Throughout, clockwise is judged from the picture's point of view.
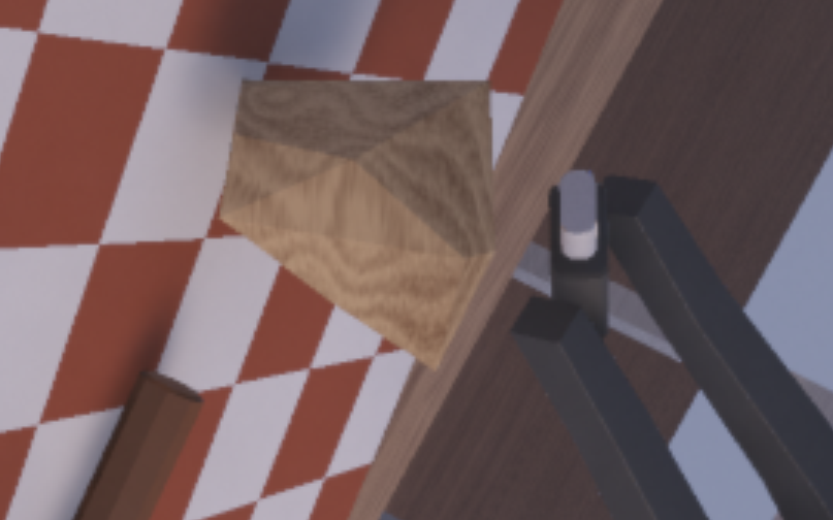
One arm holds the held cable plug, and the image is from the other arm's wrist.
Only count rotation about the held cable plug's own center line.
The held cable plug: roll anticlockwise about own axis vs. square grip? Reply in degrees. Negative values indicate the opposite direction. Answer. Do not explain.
30
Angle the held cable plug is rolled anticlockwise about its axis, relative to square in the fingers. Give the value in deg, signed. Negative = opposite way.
30
